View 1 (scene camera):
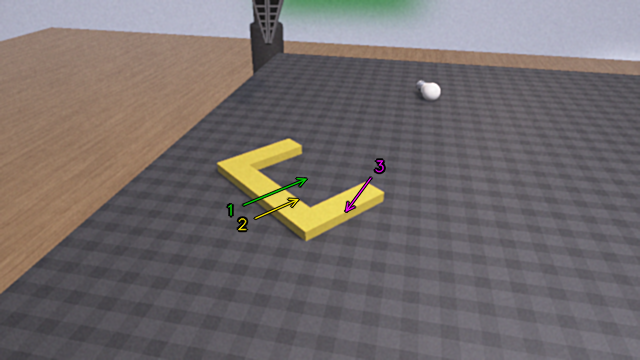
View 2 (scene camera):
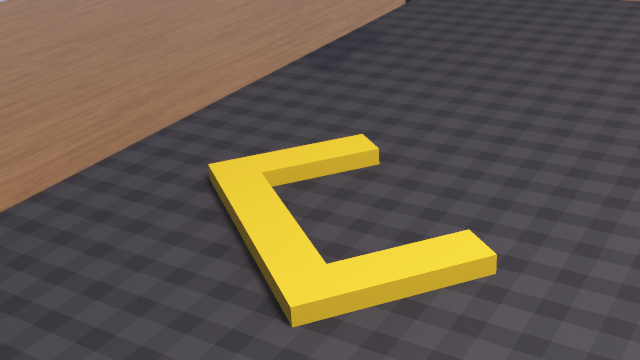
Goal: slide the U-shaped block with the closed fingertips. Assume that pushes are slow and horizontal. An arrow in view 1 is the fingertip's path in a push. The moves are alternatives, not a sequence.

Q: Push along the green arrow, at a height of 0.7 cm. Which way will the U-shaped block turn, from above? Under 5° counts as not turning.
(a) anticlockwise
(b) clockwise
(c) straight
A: a

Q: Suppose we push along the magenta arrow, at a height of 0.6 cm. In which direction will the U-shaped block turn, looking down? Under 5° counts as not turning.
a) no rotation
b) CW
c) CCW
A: b

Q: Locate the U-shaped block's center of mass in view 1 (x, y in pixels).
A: [286, 185]
